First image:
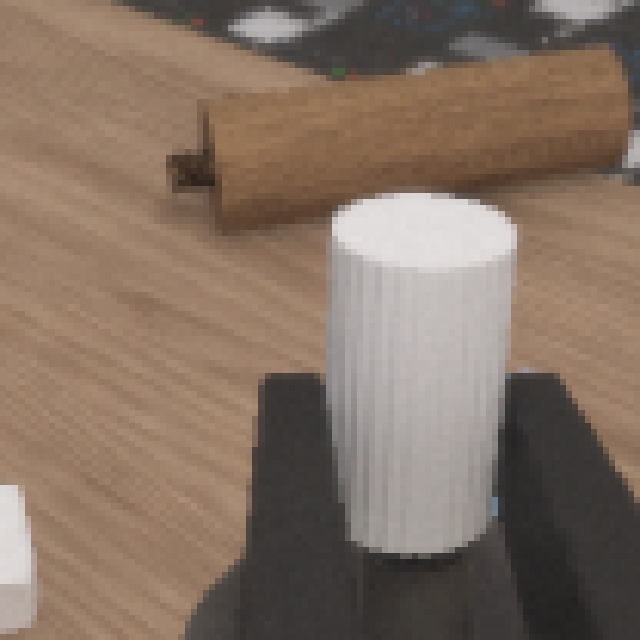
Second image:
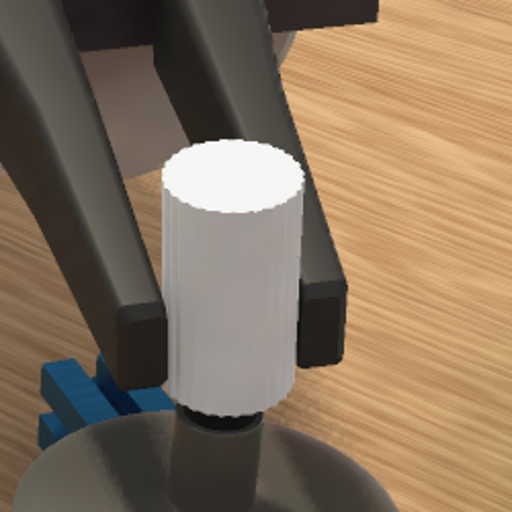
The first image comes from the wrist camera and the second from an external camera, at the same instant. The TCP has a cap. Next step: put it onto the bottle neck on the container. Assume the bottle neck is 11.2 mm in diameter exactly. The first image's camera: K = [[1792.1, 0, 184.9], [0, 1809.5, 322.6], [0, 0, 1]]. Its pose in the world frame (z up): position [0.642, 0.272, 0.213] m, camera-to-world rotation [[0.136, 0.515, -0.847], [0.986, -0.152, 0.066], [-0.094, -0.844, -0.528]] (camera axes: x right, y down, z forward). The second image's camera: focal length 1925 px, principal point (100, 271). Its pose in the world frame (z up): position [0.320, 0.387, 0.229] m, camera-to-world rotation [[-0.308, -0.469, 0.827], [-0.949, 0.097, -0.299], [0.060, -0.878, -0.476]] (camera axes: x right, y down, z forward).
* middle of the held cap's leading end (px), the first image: (405, 506)
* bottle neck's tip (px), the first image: (414, 533)
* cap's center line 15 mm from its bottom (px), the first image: (414, 368)
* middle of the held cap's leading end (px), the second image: (227, 375)
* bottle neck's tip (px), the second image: (220, 410)
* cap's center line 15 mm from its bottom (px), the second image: (230, 275)
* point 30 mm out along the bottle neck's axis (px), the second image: (243, 194)
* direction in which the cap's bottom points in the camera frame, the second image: [0.02, 0.83, 0.56]
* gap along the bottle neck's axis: 4.4 mm
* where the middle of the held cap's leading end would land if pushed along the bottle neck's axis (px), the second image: (224, 405)
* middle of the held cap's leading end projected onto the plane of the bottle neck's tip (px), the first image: (407, 541)
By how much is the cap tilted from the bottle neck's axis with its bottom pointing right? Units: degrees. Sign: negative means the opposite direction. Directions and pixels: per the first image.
-5
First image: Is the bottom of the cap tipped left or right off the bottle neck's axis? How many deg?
left, 5°
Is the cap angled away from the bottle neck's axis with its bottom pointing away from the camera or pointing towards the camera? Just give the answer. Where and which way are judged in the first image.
towards
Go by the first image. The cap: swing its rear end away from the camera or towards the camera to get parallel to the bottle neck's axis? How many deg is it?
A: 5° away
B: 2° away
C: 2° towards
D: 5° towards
D
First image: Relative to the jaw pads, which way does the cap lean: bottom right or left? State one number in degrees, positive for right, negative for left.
0
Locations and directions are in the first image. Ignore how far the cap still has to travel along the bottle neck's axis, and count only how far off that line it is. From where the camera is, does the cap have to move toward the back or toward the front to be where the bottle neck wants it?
back
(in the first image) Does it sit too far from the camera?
No.
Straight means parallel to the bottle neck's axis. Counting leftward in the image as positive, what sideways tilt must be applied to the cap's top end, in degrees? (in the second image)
-4°
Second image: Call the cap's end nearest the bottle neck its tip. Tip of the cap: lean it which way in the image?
Left
